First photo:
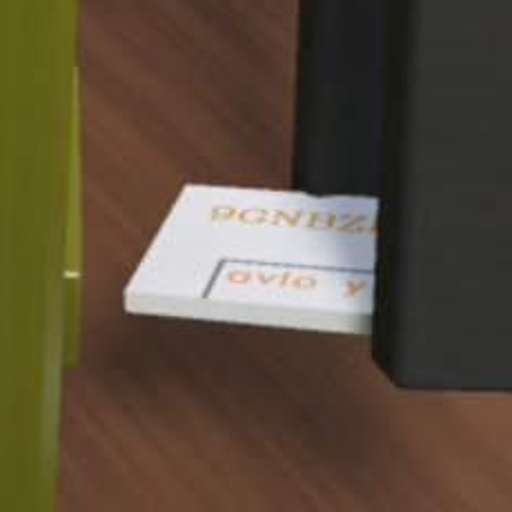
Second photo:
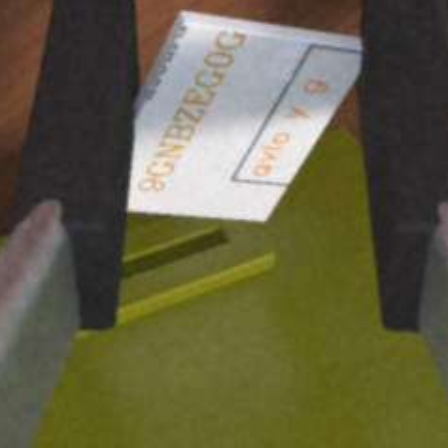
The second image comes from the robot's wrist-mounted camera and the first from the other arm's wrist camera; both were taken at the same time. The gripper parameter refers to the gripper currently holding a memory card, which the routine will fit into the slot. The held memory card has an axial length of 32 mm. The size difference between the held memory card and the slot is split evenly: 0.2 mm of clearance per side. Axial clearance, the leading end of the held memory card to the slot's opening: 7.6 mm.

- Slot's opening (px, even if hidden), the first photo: [77, 208]
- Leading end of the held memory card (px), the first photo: [156, 244]
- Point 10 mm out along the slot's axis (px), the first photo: [177, 211]
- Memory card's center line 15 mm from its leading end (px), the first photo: [309, 257]
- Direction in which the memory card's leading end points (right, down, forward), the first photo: [-0.92, -0.03, 0.39]
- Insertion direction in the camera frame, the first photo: [-1.00, -0.02, 0.08]
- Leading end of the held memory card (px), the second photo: [178, 209]
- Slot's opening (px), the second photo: [139, 262]
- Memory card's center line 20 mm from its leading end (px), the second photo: [239, 102]
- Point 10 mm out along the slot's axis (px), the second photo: [141, 208]
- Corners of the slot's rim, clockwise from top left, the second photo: [47, 286], [219, 226], [227, 239], [54, 300]
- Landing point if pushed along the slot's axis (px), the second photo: [176, 249]
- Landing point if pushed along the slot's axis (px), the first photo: [78, 242]
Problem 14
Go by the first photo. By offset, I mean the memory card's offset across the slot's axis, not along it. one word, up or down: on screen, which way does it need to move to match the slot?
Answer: up
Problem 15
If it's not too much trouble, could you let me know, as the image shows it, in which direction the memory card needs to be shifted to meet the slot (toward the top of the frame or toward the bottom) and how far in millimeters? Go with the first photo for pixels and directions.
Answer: Toward the top of the frame, 3.4 mm
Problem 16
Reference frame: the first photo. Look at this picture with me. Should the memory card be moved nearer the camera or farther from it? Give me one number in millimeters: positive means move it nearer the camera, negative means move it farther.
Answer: -4.0 mm
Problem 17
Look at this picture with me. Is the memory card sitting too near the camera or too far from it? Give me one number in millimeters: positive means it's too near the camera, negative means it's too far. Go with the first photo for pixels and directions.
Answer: +4.0 mm
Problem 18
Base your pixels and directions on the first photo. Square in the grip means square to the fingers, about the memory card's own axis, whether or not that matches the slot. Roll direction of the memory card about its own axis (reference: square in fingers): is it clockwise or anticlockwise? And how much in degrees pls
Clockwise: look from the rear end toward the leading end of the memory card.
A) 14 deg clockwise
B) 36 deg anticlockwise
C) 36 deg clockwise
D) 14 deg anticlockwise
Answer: D
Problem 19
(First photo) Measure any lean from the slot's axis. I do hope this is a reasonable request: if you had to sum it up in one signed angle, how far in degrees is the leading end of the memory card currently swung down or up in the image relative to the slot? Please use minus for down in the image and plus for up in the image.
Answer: +2°
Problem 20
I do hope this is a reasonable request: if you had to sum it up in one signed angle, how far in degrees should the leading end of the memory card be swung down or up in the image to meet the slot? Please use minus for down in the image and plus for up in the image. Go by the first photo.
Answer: -2°
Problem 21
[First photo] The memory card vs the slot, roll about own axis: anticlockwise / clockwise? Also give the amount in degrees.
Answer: 14 deg clockwise
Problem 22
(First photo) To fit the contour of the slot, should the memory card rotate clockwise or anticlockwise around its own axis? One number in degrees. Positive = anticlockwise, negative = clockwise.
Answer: +14
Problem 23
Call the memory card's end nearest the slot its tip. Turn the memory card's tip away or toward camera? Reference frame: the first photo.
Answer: toward
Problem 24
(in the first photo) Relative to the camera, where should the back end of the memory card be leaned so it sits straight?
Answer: Away from the camera
